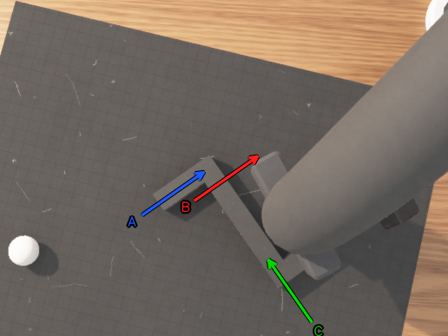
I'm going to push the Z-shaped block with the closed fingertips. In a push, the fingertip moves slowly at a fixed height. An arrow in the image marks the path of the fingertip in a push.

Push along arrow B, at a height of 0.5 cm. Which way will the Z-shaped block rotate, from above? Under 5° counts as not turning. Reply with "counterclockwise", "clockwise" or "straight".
clockwise
